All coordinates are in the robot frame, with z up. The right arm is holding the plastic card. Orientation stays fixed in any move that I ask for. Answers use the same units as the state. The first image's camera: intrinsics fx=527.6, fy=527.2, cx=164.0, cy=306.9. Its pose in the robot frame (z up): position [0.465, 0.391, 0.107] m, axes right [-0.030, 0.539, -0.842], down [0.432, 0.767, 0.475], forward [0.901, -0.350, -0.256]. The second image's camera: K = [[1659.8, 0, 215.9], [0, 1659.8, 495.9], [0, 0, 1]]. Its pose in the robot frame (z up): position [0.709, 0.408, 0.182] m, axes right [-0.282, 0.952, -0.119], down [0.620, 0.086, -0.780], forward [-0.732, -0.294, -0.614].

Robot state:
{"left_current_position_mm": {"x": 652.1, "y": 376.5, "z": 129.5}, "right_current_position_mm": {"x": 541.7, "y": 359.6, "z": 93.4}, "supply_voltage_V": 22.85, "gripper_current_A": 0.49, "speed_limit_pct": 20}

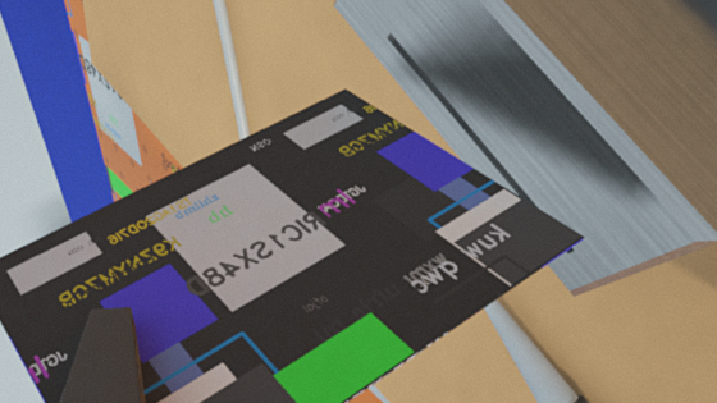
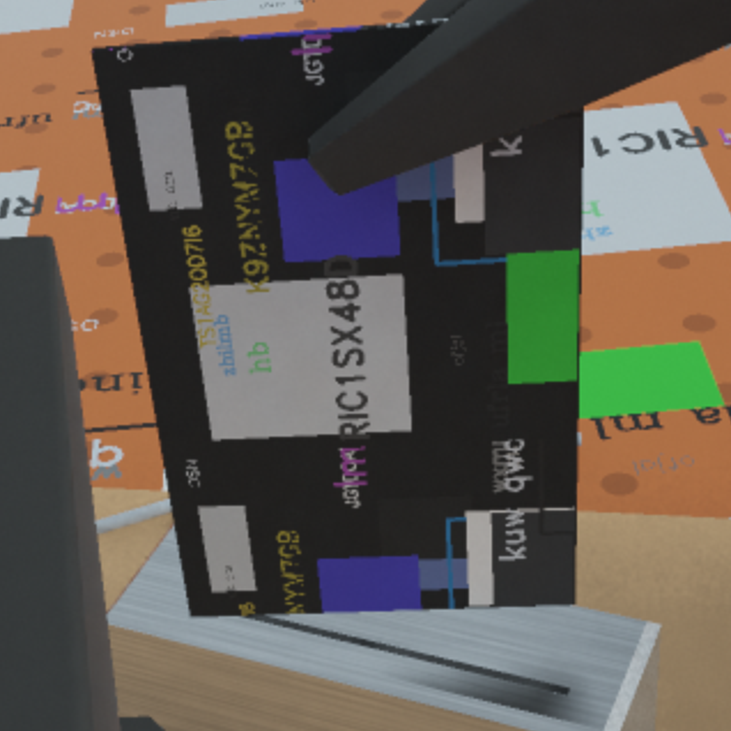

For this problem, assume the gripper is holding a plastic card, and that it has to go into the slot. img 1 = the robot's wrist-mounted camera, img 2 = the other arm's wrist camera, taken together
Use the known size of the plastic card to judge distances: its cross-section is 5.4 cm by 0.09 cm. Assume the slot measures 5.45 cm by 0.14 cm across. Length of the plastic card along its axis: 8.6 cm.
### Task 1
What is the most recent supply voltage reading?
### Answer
22.85 V
